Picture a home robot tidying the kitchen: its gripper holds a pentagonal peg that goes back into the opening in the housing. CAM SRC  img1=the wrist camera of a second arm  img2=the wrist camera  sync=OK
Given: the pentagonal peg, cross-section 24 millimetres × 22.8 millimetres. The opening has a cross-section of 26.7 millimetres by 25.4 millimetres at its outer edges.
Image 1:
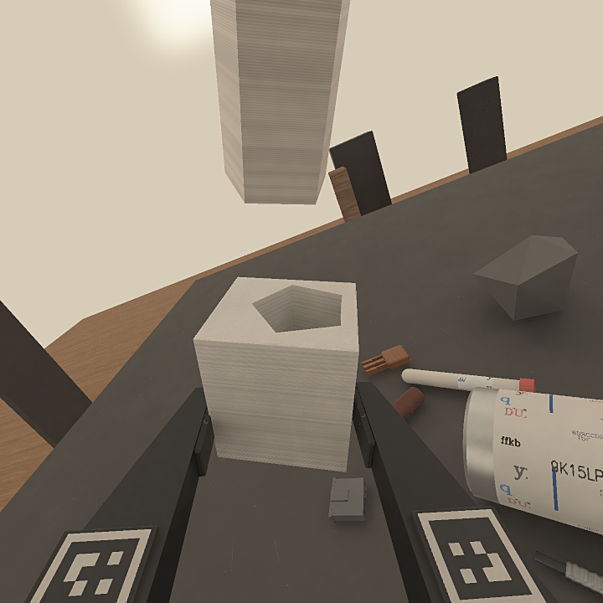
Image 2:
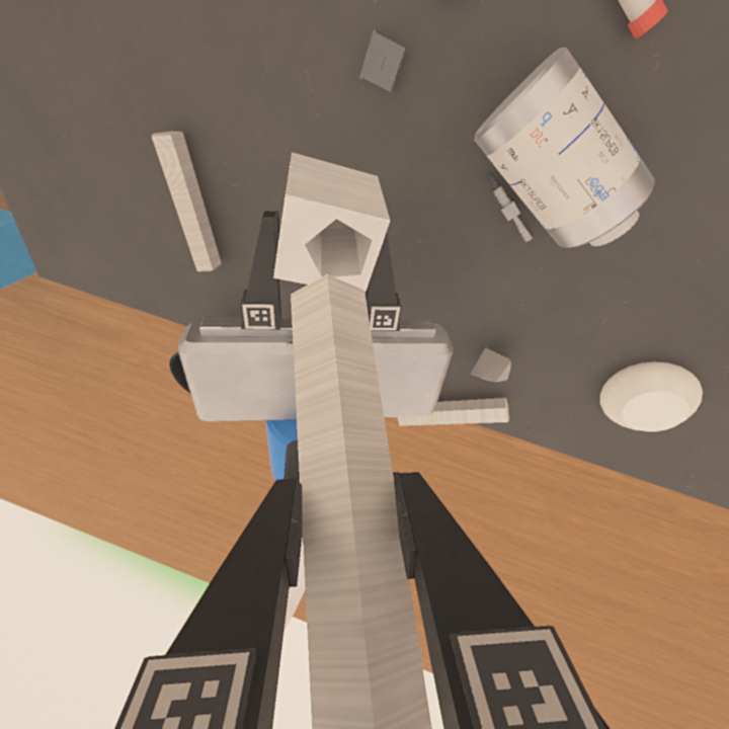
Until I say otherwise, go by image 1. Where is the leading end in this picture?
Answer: [277, 181]
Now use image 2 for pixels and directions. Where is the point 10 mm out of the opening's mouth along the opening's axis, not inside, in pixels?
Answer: [340, 265]
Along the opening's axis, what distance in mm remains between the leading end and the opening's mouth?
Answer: 33 mm
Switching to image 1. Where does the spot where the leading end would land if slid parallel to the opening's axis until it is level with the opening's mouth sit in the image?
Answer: [282, 305]
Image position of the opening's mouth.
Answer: [300, 306]
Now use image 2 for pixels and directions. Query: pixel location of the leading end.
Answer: [328, 299]
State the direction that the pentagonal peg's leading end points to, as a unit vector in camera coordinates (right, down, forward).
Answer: [-0.12, -0.89, 0.45]
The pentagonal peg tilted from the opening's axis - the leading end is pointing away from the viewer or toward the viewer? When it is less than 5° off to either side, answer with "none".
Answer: Toward
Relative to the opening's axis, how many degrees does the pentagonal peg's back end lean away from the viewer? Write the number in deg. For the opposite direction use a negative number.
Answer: 17
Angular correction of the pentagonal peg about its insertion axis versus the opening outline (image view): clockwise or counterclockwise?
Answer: counterclockwise
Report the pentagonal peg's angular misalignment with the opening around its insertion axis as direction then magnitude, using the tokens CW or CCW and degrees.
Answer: CW 3
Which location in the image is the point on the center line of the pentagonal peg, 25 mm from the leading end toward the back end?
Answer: [334, 365]
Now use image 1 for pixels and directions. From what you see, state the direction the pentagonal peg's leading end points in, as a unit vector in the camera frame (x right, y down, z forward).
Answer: [-0.09, 0.70, 0.71]
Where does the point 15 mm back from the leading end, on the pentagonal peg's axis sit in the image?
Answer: [279, 108]
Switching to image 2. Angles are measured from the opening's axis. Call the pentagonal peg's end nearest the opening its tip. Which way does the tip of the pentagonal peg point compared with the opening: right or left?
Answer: Left
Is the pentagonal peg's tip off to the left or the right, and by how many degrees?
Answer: The left, 3°
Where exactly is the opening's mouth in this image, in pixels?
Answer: [339, 252]
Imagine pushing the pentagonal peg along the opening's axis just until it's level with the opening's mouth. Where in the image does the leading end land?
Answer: [326, 249]
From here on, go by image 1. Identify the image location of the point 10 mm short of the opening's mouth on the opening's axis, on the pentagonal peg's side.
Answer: [300, 273]
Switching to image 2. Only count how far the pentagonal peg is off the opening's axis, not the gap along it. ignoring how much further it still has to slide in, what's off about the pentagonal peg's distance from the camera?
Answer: it's too close
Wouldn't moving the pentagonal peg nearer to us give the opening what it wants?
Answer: No
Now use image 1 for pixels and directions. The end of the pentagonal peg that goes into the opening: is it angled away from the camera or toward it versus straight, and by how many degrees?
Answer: Away from the camera, 17°
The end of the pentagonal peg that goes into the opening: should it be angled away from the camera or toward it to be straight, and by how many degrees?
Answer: Toward the camera, 17°
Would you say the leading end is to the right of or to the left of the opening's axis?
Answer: Left
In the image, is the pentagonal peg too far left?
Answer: Yes
